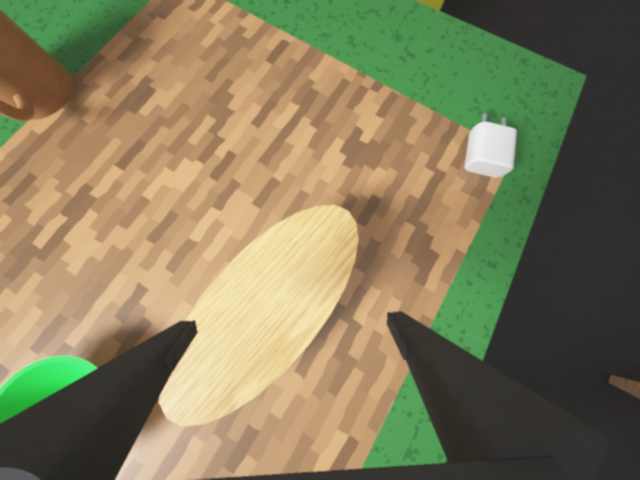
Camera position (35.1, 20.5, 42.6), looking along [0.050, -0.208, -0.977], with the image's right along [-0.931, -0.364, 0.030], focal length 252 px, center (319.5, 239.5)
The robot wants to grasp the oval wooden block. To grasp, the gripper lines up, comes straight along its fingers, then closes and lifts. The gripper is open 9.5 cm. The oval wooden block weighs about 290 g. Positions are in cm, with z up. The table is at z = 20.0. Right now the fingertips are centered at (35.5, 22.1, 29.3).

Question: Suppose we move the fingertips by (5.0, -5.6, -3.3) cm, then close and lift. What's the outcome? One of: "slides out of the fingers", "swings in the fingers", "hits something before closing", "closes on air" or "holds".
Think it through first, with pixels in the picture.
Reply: Open fingertips: (189, 211) and (329, 208)
Their height above the table: 6.0 cm
Way in: clear.
Between the pads: nothing. They close 1.9 cm short of it.
Answer: closes on air

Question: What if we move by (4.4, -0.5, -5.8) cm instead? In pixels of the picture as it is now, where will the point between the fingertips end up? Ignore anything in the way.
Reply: (247, 284)

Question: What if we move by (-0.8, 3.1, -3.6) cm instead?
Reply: (289, 369)

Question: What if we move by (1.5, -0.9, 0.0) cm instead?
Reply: (273, 295)

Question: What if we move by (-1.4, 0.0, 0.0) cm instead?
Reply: (319, 332)
